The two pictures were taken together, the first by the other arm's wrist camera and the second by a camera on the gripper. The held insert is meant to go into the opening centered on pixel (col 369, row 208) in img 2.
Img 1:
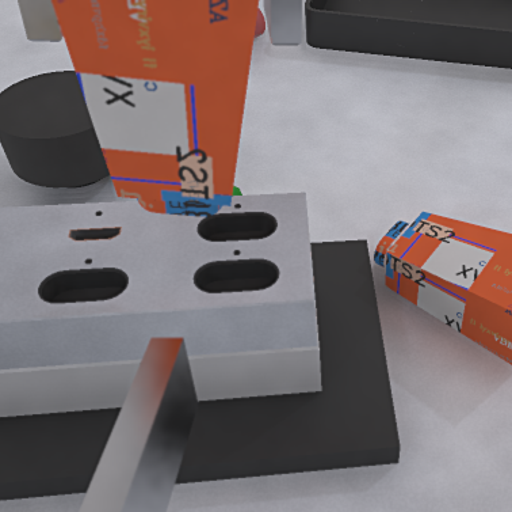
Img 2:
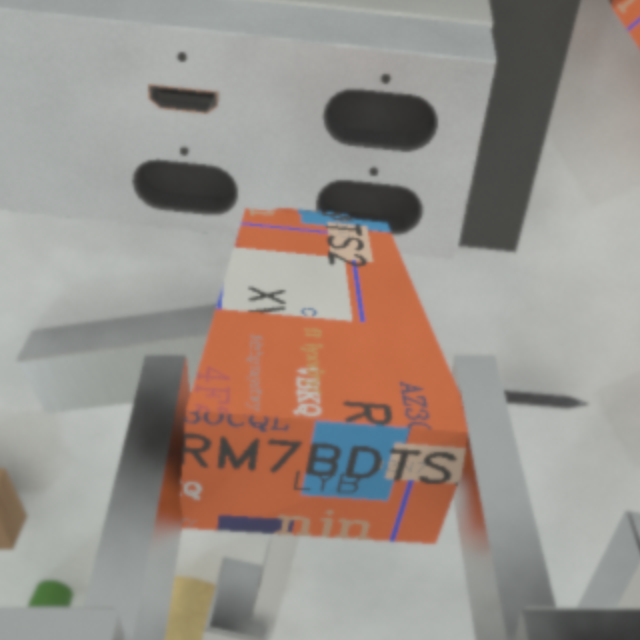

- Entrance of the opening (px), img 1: [236, 275]
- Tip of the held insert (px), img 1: [181, 202]
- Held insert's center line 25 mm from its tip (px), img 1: [174, 118]
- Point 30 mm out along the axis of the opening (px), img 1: [222, 189]
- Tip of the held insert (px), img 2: [309, 232]
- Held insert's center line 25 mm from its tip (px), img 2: [313, 309]
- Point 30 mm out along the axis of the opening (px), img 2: [363, 286]
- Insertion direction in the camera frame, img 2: [0.08, -0.63, 0.77]
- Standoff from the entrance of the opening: 22.1 mm
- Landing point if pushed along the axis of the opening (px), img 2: [318, 178]
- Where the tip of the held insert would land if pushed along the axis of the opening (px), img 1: [195, 263]
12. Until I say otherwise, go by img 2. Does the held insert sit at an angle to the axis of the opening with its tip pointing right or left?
Left
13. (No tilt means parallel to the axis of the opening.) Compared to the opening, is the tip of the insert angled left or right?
Left.
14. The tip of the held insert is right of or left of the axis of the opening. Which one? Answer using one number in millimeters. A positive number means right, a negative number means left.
-11.9
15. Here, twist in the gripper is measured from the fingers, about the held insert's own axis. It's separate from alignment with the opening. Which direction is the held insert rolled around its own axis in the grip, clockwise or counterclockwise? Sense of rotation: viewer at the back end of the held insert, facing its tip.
Clockwise
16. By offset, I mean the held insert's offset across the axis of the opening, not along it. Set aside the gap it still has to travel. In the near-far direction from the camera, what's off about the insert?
It's too near the camera.
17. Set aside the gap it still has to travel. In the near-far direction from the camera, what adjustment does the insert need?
Move it farther from the camera.
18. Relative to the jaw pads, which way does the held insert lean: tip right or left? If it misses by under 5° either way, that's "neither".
neither
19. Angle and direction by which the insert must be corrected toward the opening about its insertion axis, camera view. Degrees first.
4.0° counterclockwise
